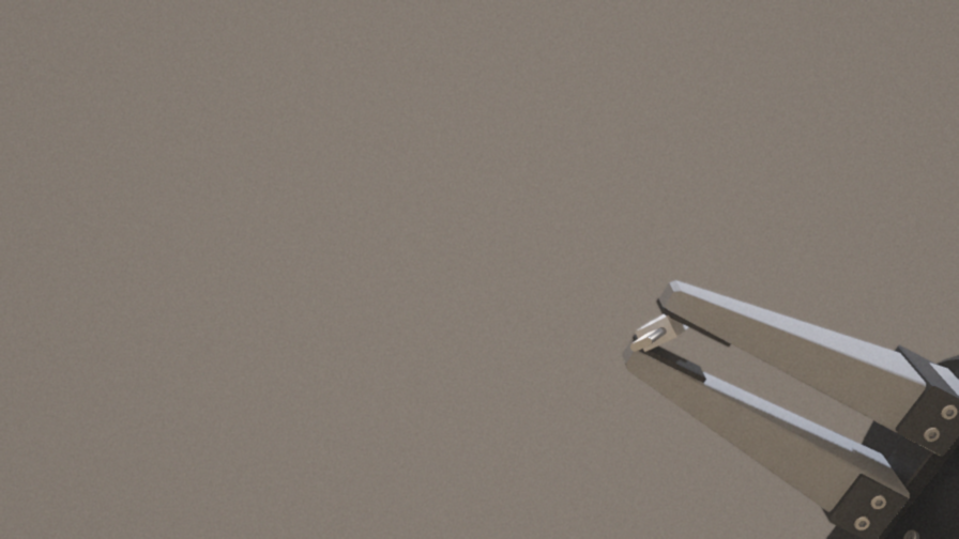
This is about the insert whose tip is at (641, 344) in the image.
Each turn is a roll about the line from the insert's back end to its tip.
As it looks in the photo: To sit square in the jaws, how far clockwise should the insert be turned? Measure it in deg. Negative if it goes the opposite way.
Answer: -30
